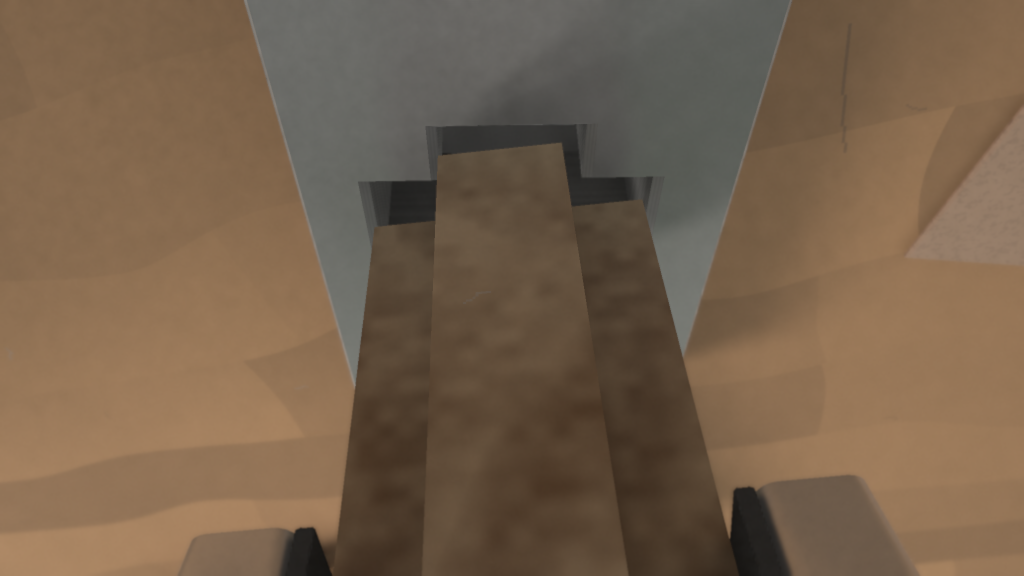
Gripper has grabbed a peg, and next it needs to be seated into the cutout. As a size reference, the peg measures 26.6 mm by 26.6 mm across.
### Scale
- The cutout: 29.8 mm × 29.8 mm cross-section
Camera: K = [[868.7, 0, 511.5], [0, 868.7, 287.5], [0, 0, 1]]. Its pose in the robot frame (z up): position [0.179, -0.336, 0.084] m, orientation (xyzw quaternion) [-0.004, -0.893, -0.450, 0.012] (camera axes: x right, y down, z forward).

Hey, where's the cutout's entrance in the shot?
(511, 231)
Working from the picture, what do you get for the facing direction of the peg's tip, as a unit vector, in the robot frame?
[0.02, 0.20, -0.98]
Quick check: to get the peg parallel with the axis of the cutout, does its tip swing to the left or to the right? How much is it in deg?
Right, 1°
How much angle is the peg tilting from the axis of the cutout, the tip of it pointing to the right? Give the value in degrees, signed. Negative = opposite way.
-1
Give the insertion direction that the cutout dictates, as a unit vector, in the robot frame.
[0.00, 0.00, -1.00]
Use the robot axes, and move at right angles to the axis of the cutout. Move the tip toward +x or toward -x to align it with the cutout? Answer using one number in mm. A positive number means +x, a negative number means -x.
0.0
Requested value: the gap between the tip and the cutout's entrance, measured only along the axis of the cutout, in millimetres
5.6 mm
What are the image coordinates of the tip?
(512, 252)
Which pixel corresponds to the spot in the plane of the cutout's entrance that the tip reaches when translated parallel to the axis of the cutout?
(511, 211)
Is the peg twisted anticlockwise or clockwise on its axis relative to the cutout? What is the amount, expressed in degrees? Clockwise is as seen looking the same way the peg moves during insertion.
Anticlockwise, 5°
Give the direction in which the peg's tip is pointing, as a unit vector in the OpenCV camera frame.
[-0.04, -0.67, 0.74]
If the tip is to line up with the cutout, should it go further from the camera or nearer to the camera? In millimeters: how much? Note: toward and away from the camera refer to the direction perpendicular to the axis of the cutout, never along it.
Further, 3.3 mm
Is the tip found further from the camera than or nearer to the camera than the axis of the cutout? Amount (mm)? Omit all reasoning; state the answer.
Nearer, 3.3 mm
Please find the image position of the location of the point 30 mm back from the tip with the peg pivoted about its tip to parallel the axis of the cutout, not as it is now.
(522, 531)
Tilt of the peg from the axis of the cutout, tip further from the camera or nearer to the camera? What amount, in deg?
Further, 11°
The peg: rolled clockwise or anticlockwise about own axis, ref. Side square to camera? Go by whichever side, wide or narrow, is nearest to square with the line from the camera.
Anticlockwise
